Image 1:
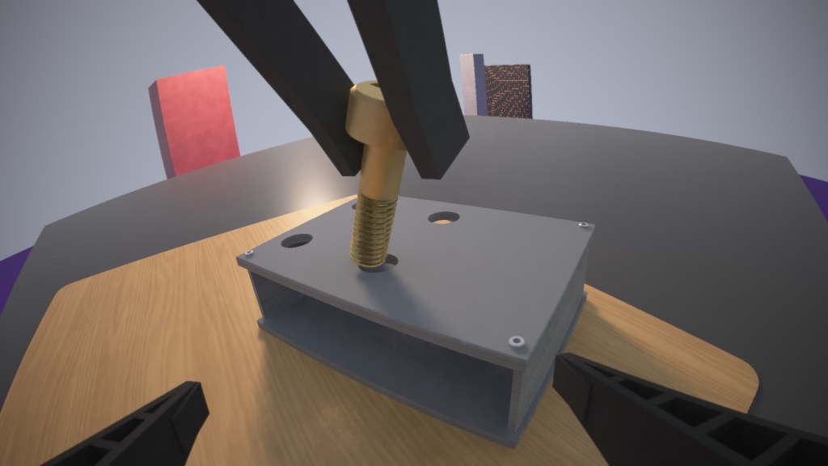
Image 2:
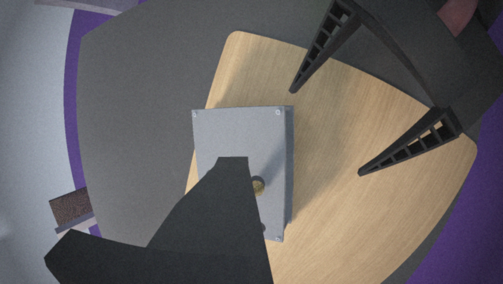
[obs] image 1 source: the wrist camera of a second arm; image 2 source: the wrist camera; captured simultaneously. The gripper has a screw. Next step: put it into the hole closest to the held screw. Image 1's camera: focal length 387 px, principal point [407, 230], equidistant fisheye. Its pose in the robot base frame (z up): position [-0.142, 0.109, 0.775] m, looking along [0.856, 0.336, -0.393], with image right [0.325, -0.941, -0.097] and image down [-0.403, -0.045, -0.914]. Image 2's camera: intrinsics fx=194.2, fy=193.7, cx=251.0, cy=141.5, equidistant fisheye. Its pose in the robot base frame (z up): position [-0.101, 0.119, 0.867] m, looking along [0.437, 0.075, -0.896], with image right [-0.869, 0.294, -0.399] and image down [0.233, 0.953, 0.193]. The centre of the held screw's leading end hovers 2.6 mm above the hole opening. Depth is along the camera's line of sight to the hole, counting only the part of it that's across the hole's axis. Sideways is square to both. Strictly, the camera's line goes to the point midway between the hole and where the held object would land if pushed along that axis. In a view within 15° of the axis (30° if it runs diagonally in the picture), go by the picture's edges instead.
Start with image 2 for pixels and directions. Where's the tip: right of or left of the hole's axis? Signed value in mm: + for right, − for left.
3.7
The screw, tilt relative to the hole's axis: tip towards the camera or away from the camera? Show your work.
Tip at [257, 188]
10 mm back along its center line: [253, 189]
If it were straight, that would be at [253, 192]
The difference has a component of 2.3 px towards the camera
At about 0.85 px/mm, that's 2.3 / 0.85 = 2.7 mm
Its rear end leans asin(2.7 / 10) = 16° that way, so its tip points away from the camera
Final answer: Away
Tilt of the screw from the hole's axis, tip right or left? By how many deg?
12° right
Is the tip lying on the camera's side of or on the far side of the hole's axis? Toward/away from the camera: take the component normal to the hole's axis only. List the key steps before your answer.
Image 2: tip at [257, 188], hole at [257, 183]
Image 1: tip at [367, 256], hole at [378, 262]
Let g be the gap along the axis, d the offset away from image 2's camera, and s the offset to the right in image 2
s ≈ 3.7 mm
In image 2 it looks 3.4 mm out along the axis: 0.53 g + 0.85 d - 0.01 s = 3.4
In image 1 it looks 3.3 mm out along the axis: 0.89 g + 0.46 d - 0.05 s = 3.3
Solving: g = 2.7 mm, d = 2.4 mm
Final answer: Far side
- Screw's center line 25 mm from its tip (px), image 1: [375, 207]
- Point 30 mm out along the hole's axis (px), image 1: [368, 195]
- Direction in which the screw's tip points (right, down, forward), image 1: [-0.18, 0.80, 0.57]
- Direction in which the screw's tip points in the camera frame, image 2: [0.38, 0.16, 0.91]
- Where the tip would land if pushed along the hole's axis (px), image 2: [258, 187]
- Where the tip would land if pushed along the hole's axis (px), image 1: [368, 262]
